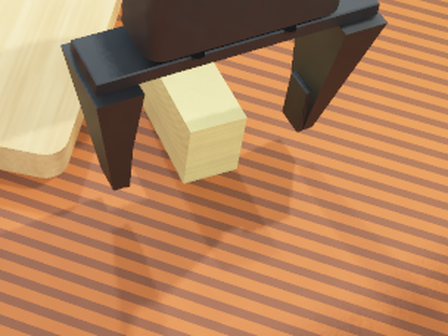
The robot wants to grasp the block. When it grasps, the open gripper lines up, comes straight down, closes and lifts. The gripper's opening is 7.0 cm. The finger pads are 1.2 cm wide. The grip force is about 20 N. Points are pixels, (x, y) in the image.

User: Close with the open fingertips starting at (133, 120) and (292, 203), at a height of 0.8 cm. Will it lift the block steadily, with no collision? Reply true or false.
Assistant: false
